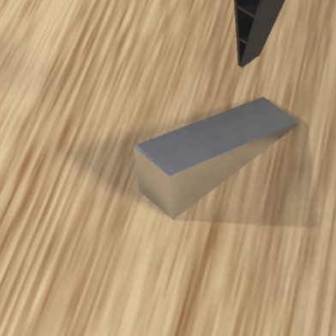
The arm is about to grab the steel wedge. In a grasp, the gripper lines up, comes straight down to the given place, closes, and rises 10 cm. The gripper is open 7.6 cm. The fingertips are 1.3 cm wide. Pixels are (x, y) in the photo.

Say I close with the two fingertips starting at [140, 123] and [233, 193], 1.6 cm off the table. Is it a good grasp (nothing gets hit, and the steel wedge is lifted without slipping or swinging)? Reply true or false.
true
